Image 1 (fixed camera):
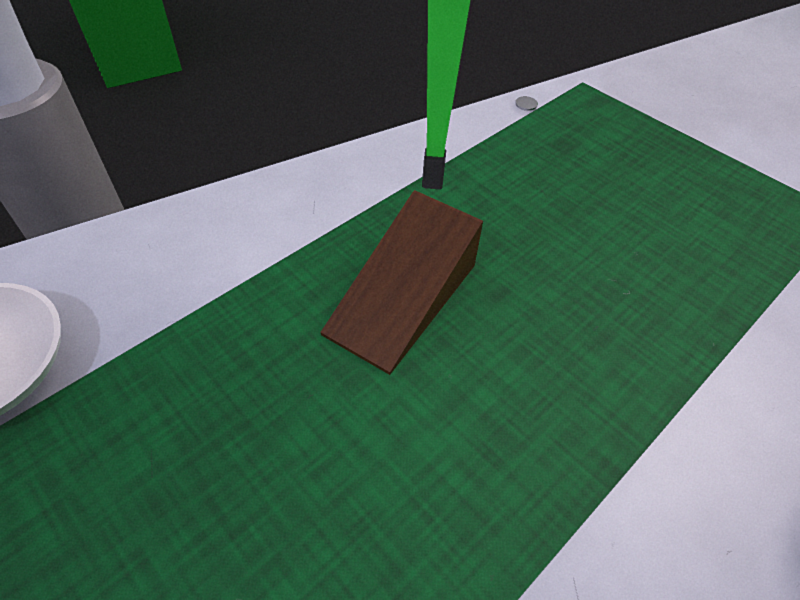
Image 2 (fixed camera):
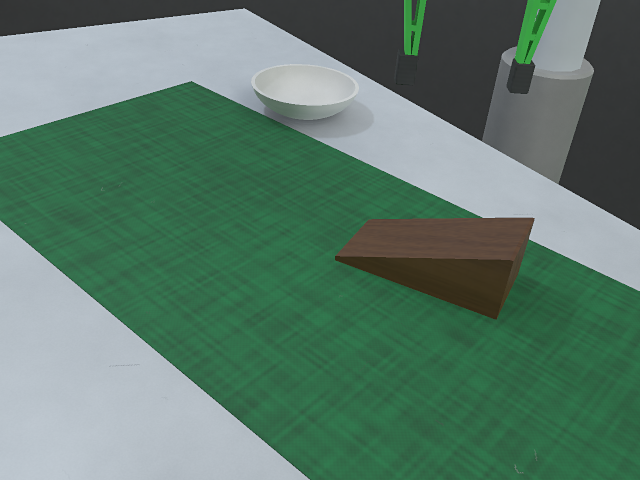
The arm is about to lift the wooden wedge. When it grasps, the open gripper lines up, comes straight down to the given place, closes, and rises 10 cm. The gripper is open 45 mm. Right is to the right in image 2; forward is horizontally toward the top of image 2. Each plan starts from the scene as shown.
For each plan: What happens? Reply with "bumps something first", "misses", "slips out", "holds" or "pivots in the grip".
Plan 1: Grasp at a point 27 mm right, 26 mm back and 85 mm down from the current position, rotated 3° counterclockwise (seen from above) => slips out
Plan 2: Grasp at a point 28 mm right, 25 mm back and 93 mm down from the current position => slips out
